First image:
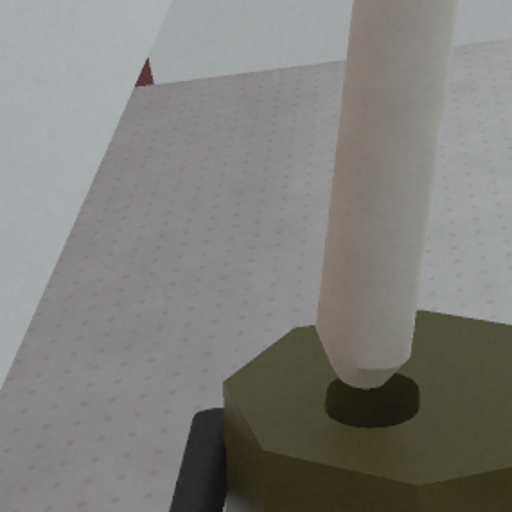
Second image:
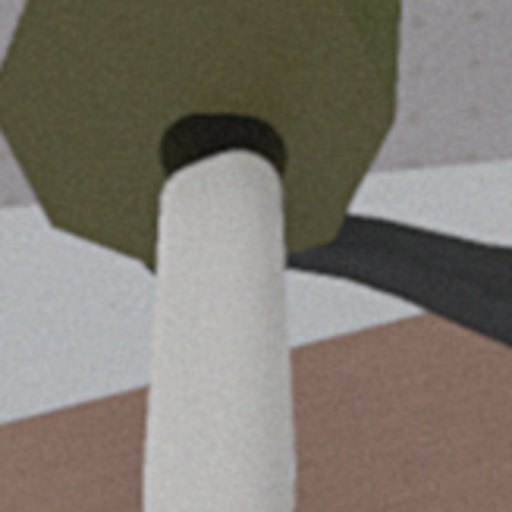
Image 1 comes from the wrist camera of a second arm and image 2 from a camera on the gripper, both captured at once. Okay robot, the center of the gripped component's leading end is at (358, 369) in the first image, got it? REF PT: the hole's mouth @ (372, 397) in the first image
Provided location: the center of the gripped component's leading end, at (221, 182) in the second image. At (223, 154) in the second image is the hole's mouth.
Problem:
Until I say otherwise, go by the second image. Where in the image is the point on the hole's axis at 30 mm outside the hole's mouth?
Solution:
(195, 304)
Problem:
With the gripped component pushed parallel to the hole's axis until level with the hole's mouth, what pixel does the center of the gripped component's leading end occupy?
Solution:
(223, 166)
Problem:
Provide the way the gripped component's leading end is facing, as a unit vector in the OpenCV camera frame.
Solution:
[0.01, -0.41, 0.91]
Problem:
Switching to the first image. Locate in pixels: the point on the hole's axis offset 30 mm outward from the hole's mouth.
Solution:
(373, 146)
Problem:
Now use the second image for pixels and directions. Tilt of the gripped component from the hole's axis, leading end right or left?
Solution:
left
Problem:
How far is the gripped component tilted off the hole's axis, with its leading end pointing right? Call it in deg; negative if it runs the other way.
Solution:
-4
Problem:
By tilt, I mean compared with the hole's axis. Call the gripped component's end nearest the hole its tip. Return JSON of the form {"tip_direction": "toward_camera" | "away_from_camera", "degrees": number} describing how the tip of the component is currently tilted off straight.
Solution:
{"tip_direction": "away_from_camera", "degrees": 7}
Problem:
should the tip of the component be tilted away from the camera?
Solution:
no
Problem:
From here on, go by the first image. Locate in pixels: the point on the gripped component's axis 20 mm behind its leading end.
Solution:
(379, 209)
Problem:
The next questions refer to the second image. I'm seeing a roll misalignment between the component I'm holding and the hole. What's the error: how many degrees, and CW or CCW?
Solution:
23° CCW
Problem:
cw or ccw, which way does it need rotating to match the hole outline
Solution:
cw
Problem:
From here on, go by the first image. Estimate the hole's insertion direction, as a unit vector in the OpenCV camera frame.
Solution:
[-0.01, 0.99, 0.17]
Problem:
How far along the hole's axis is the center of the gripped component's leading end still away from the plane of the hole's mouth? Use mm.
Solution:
3.5 mm
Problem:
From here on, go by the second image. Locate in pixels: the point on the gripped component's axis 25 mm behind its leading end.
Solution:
(220, 284)
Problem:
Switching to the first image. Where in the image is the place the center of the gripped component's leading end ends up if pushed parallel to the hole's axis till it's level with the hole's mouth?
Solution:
(358, 397)
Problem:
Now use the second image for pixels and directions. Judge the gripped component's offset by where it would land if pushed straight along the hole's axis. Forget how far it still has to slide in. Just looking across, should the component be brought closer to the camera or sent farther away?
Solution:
closer
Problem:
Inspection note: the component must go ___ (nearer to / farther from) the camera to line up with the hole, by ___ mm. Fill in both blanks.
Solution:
Nearer to, 1.6 mm
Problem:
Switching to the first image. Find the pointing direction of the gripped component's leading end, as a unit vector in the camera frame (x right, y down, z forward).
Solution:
[-0.12, 0.96, 0.26]
